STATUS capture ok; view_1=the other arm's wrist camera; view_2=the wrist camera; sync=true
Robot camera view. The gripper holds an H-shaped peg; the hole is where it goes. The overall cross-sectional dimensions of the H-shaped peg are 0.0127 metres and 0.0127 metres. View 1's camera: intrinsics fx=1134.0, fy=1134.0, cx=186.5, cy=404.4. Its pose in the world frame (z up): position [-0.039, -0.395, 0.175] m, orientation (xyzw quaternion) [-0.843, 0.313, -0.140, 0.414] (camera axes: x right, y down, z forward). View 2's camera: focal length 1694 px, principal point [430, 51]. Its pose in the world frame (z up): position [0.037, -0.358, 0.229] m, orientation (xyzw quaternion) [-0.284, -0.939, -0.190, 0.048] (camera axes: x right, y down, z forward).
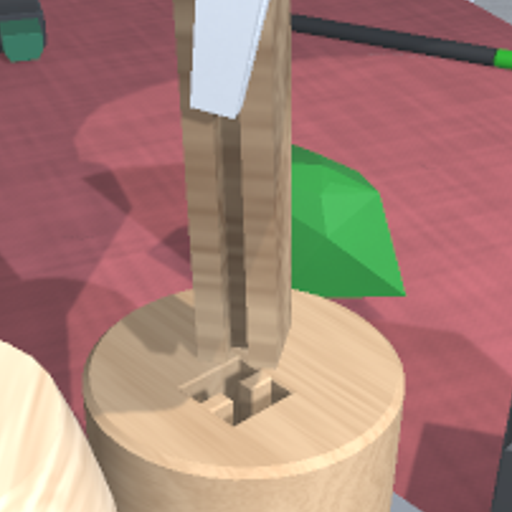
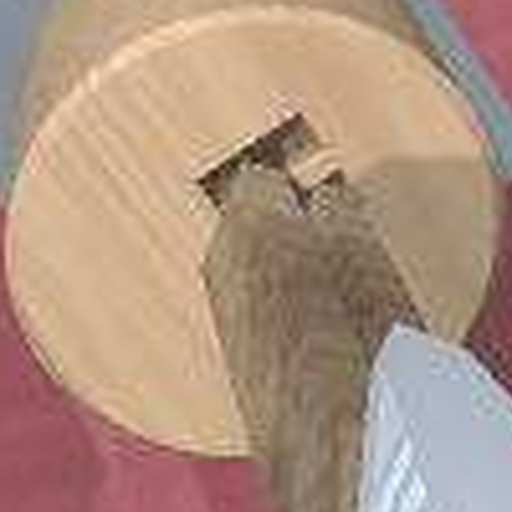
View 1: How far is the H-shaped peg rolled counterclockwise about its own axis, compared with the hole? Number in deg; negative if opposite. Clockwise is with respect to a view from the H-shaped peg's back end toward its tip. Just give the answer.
35
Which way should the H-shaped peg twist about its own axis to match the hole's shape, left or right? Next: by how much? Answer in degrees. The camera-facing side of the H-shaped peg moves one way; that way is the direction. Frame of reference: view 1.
left, 35 degrees
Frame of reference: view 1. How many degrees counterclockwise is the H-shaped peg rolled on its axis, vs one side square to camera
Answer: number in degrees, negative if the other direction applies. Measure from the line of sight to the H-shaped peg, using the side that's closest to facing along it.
-14
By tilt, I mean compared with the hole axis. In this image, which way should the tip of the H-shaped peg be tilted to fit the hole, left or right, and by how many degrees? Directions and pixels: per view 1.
Left, 2 degrees
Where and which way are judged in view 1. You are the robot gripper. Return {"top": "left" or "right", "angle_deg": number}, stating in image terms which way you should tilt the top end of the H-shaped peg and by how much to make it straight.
{"top": "right", "angle_deg": 2}
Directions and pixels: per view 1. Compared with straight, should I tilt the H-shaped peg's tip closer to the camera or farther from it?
Closer to the camera.
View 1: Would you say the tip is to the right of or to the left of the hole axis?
right
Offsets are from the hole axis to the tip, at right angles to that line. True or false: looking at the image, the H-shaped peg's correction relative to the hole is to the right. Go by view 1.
False
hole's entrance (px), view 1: [236, 389]
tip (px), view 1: [245, 341]
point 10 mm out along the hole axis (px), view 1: [236, 340]
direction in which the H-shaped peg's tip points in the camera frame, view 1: [0.06, 0.76, 0.64]
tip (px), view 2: [278, 231]
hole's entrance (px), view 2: [281, 194]
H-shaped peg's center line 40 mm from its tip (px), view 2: [355, 425]
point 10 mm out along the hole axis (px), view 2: [292, 233]
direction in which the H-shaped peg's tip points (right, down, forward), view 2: [-0.24, -0.30, 0.92]
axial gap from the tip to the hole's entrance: 9.9 mm
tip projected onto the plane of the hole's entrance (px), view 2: [268, 193]
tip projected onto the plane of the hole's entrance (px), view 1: [245, 389]
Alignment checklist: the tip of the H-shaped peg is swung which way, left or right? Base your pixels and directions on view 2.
left
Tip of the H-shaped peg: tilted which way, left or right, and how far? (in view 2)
3° to the left
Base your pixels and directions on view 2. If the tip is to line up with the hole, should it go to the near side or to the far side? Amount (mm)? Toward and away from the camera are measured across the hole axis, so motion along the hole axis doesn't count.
far side, 0.7 mm
